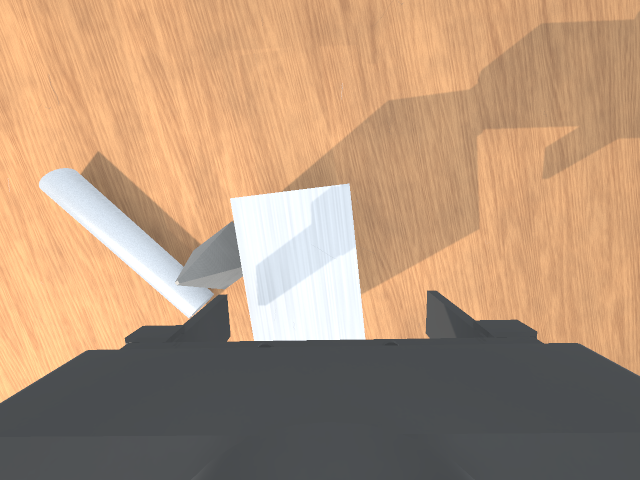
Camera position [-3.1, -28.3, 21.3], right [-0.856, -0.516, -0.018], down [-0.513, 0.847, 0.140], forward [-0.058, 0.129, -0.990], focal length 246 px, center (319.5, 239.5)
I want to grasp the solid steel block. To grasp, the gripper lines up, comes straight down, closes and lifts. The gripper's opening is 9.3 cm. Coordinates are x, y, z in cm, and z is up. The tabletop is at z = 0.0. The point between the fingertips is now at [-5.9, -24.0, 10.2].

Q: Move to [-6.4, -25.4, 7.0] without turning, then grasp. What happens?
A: A finger hits the solid steel block on the way in.

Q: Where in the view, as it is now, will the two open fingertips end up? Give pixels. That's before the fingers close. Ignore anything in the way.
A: [269, 276] and [425, 273]
